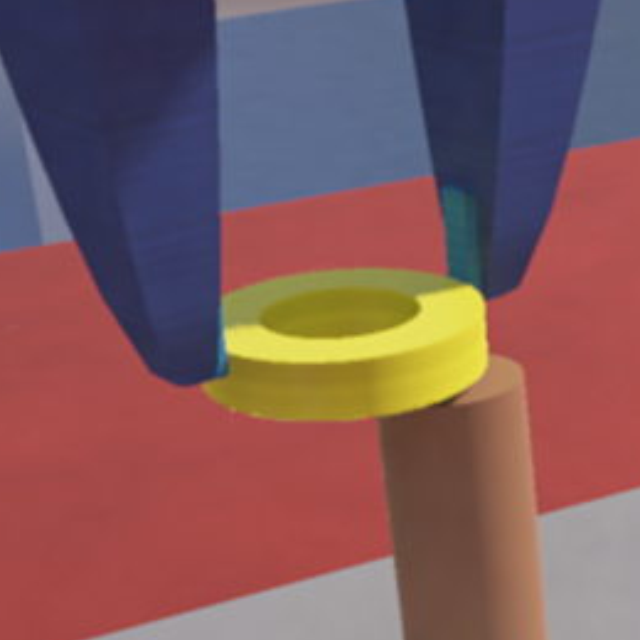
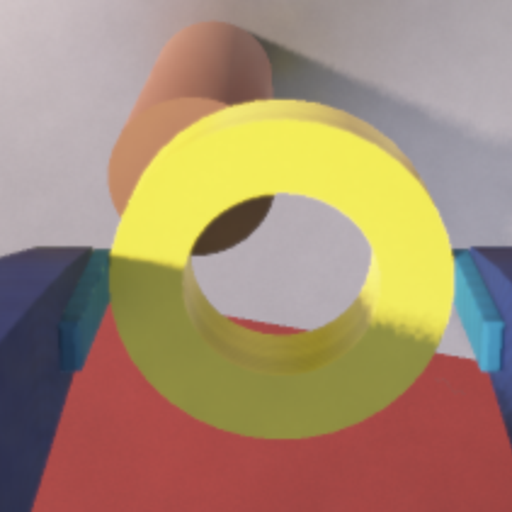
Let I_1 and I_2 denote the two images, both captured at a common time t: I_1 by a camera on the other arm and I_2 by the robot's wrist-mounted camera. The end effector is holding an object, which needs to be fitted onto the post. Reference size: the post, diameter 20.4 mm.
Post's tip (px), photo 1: (448, 379)
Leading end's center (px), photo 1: (344, 370)
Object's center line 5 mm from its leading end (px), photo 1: (341, 334)
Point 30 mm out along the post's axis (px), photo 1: (424, 161)
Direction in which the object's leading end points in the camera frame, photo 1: [0.04, 0.91, 0.40]
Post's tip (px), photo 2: (192, 178)
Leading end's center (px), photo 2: (281, 252)
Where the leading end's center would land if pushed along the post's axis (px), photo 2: (280, 243)
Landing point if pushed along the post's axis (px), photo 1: (347, 386)
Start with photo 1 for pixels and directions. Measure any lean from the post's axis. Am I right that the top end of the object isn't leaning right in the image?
No
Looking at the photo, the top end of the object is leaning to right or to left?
right
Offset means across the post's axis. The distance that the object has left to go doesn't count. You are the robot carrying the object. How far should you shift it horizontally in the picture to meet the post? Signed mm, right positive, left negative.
+13.6 mm
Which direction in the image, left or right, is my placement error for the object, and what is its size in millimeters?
Left, 13.6 mm
